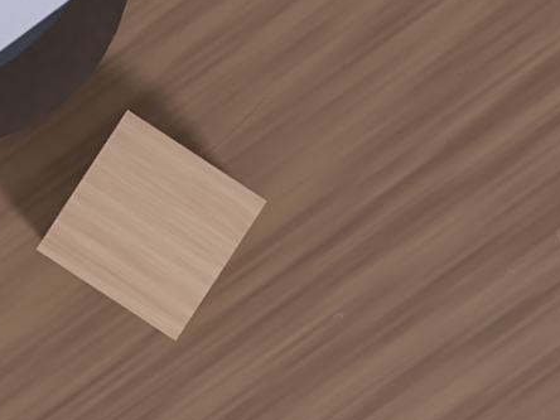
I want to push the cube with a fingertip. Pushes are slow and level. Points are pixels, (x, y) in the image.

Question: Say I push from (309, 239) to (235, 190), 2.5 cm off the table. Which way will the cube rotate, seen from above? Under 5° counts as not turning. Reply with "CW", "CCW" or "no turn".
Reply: CCW
